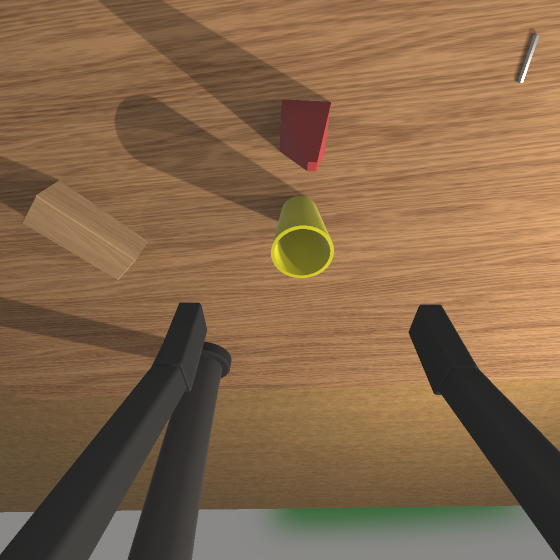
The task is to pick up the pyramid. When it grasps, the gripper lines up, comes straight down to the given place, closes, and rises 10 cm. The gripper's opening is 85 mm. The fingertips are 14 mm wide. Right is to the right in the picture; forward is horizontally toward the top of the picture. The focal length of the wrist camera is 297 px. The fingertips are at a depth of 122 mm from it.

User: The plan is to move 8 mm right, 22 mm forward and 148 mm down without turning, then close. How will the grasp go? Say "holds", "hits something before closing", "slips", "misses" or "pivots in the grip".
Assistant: holds

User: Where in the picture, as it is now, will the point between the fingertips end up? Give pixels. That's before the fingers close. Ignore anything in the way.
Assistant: (309, 152)

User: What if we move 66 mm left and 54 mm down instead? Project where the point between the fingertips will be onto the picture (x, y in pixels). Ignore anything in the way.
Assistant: (183, 245)

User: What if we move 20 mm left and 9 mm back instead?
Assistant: (261, 332)
